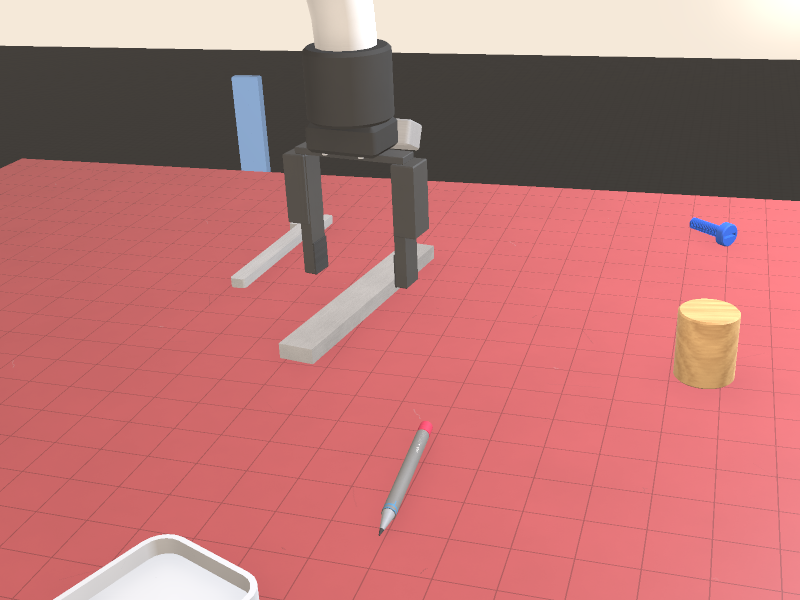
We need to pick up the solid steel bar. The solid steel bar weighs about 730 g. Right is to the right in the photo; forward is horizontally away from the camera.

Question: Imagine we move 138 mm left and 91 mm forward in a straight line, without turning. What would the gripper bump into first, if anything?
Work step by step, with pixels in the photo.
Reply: Path of the gripper's tip: [360, 276] to [221, 245]
Height above the table: 23 mm to 23 mm
Nothing is in the way.
Answer: Nothing
